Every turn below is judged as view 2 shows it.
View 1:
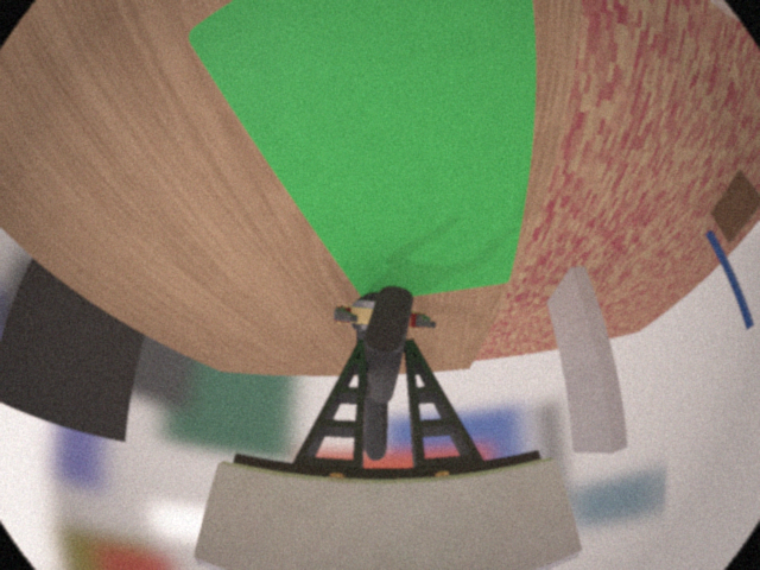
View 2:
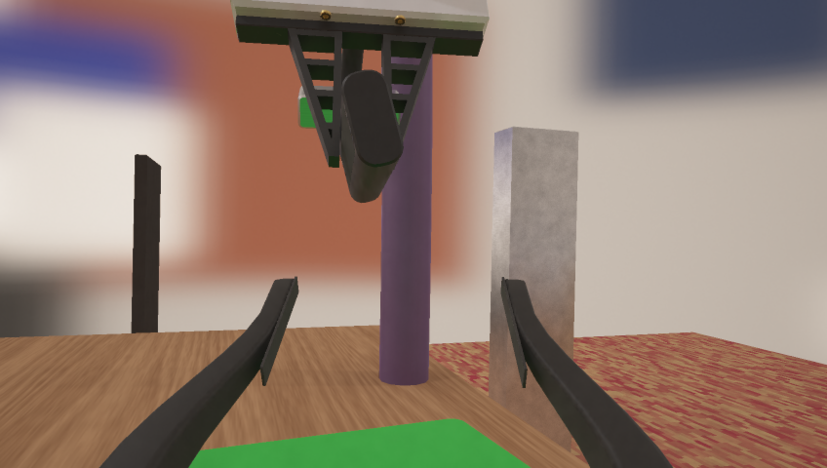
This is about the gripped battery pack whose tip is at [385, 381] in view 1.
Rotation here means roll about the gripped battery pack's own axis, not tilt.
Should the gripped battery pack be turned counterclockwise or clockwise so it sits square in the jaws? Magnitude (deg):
Clockwise, 15 degrees
